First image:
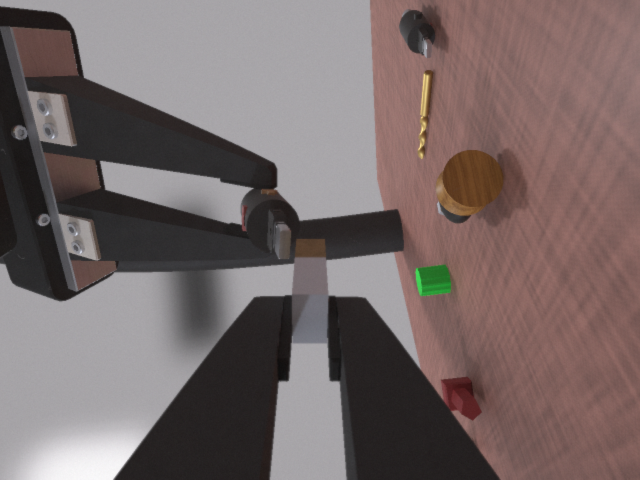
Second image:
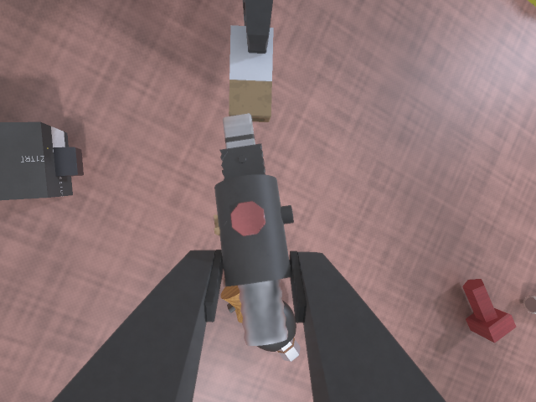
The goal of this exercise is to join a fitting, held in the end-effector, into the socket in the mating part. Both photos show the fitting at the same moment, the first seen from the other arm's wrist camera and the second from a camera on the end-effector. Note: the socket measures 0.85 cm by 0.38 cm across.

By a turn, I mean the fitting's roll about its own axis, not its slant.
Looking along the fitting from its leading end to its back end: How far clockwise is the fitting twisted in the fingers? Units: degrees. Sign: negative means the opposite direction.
4
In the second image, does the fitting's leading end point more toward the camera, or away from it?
away
